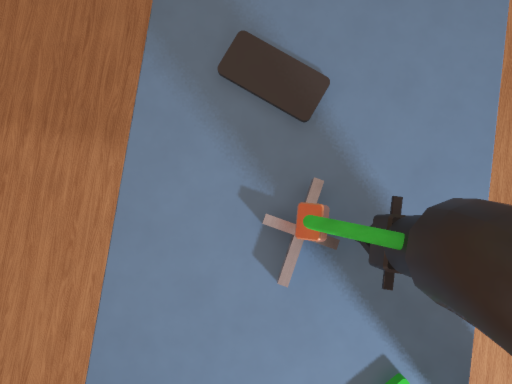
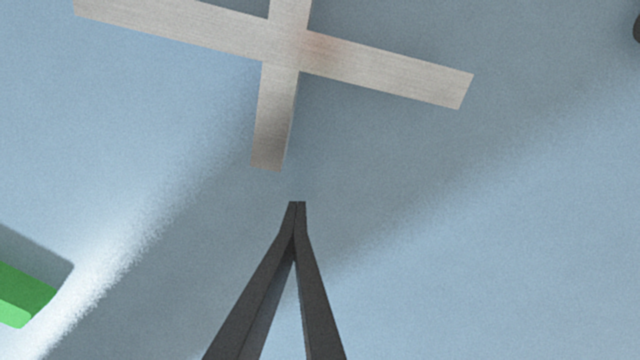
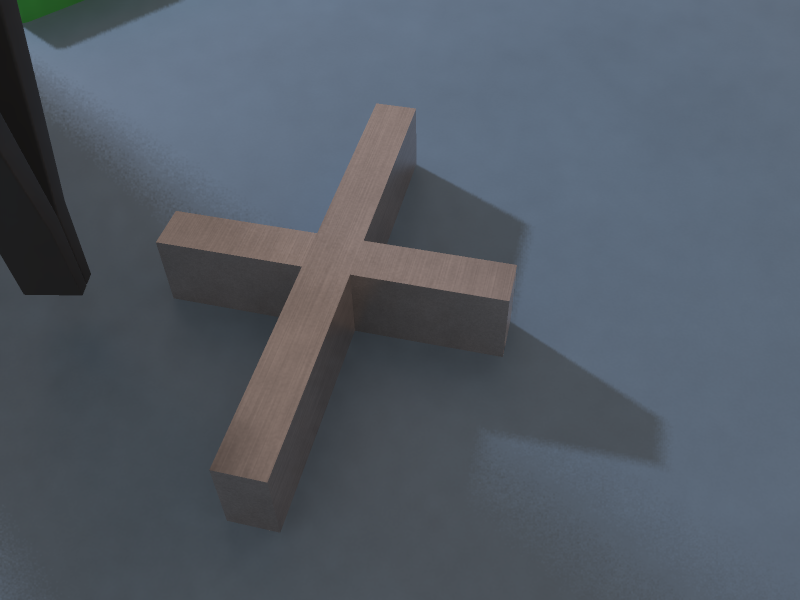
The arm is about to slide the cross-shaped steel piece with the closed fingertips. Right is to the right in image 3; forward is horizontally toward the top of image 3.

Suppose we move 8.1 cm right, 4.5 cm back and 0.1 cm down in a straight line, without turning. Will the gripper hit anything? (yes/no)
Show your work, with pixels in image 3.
Path of the gripper's tip: (57, 283) to (318, 406)
Height above the table: 1.3 cm to 1.2 cm
After 6.7 cm, a finger hits the cross-shaped steel piece at (262, 357).
Answer: yes
